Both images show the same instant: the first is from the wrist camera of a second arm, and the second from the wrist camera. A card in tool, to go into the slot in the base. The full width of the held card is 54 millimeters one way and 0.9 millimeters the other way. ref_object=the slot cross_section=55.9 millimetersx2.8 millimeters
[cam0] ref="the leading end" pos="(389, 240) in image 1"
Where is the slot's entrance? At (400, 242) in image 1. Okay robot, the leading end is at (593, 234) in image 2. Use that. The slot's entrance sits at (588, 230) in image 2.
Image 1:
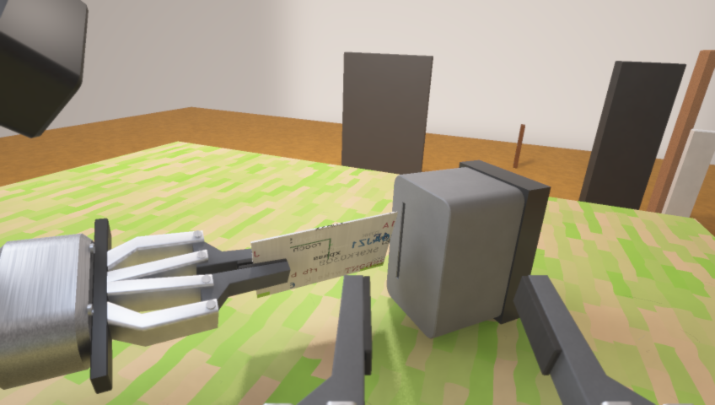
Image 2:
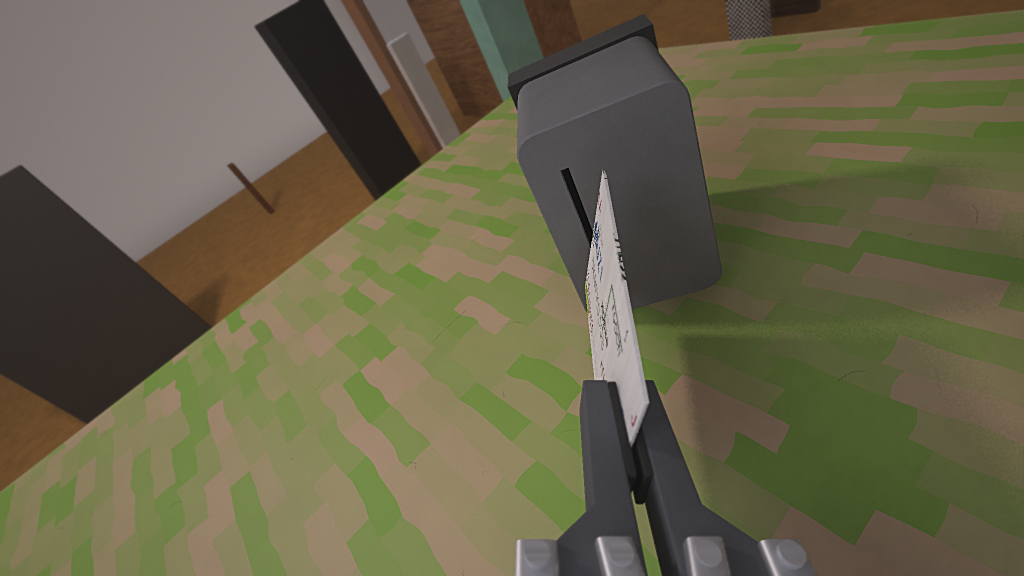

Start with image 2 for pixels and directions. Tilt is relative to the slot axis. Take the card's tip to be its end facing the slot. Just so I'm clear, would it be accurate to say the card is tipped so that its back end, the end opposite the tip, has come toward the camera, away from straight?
No
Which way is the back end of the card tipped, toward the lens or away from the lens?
Away from the lens
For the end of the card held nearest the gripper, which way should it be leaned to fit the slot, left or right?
right
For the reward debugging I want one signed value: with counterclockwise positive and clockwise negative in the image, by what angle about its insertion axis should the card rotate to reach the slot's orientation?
23°
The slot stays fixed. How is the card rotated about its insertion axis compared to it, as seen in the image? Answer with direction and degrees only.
clockwise 23 degrees
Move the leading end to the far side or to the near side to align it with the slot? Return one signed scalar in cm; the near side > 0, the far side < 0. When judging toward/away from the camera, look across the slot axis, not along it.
-0.5
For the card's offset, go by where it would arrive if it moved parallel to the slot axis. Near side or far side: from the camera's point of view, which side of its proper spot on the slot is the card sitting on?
Near side
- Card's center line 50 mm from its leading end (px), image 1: (315, 257)
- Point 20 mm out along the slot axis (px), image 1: (373, 247)
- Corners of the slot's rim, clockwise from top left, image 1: (402, 202), (404, 203), (398, 279), (396, 277)
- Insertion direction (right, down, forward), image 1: [0.90, -0.13, 0.42]
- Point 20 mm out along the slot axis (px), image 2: (594, 262)
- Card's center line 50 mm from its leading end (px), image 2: (608, 343)
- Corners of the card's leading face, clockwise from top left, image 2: (602, 173), (604, 173), (587, 283), (585, 283)
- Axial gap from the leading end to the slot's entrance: 1.0 cm
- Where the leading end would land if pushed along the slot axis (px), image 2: (591, 219)
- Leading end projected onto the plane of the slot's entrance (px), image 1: (402, 237)
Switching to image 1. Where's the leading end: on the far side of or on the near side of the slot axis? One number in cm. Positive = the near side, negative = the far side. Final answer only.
0.4
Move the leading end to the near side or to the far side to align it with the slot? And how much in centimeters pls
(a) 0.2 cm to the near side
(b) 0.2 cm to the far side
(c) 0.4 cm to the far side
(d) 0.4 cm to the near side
c
